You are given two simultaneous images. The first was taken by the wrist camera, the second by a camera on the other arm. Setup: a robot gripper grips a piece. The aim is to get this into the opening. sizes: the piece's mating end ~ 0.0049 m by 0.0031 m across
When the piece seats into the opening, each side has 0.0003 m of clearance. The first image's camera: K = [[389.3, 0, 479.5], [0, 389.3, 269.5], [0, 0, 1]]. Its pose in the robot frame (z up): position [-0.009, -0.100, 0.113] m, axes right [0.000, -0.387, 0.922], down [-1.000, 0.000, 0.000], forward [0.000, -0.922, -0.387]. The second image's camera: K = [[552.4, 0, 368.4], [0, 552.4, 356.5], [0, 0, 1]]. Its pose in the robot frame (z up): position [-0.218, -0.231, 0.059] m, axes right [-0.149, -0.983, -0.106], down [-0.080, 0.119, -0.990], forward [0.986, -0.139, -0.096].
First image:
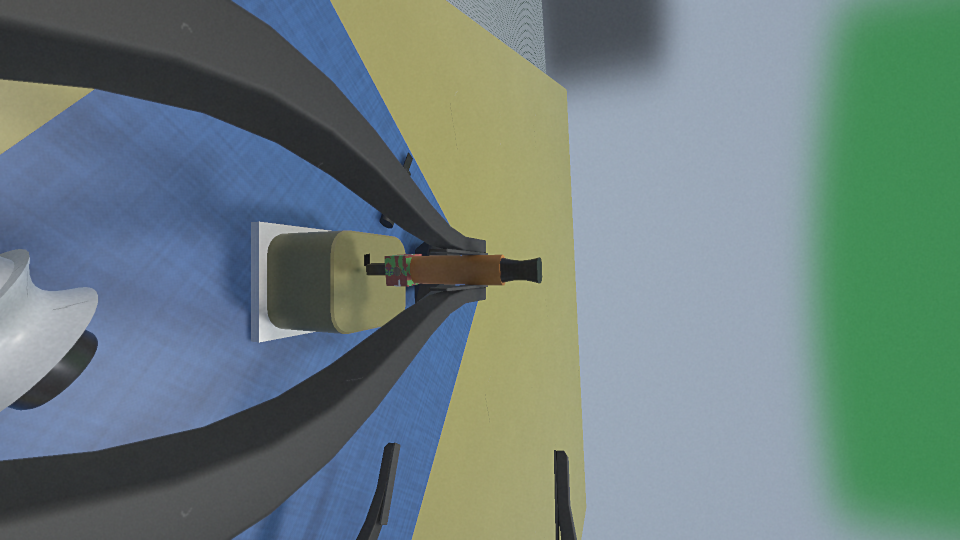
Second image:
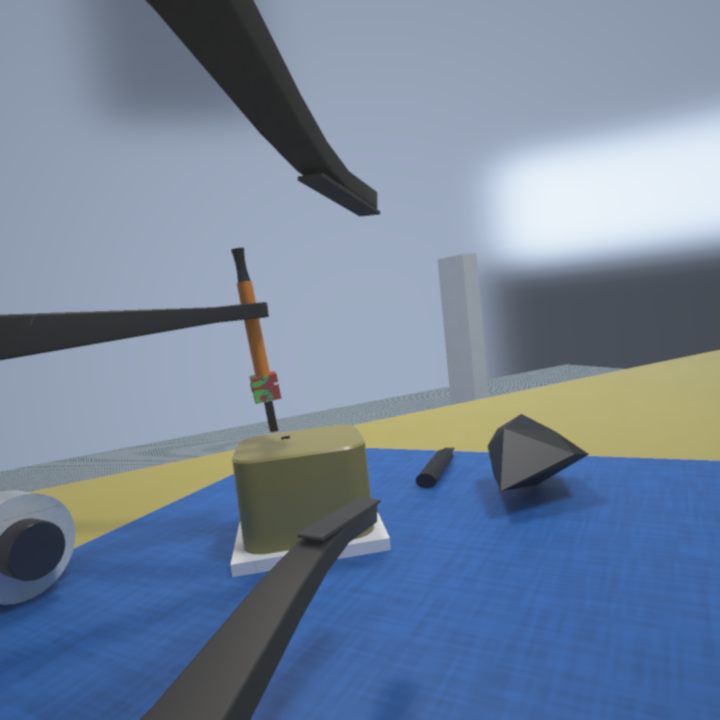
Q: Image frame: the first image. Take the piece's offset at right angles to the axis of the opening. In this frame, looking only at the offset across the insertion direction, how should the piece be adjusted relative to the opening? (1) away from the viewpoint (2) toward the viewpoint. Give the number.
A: 1
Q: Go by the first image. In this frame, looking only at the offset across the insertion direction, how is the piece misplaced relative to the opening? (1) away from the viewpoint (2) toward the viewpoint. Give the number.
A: 2
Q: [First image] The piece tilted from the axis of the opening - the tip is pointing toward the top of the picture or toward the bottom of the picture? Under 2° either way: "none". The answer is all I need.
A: none
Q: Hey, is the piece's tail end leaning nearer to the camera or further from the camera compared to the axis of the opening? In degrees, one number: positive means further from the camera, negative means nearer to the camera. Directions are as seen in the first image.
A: -4
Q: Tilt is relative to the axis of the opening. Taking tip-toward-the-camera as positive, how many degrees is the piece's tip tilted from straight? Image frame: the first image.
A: -4 degrees
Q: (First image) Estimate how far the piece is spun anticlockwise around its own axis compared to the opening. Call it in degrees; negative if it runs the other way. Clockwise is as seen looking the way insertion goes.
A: 6
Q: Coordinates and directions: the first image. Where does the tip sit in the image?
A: (368, 269)
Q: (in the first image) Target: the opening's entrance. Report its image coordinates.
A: (366, 260)
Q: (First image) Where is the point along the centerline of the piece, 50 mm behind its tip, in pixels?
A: (484, 270)
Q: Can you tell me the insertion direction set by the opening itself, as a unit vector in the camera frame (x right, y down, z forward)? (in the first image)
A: [-0.92, 0.00, 0.39]
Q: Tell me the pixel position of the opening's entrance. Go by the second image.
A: (285, 437)
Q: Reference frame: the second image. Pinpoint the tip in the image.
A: (273, 430)
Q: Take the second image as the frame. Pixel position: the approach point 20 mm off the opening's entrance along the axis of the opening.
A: (279, 386)
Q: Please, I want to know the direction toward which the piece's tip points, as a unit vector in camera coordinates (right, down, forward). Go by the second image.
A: [0.17, 0.98, 0.11]
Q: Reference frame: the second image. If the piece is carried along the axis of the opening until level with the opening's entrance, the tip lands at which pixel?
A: (275, 441)
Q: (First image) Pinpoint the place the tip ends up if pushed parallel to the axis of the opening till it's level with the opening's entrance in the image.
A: (360, 269)
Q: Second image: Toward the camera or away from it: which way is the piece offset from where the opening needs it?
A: Toward
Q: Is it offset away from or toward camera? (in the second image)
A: Toward
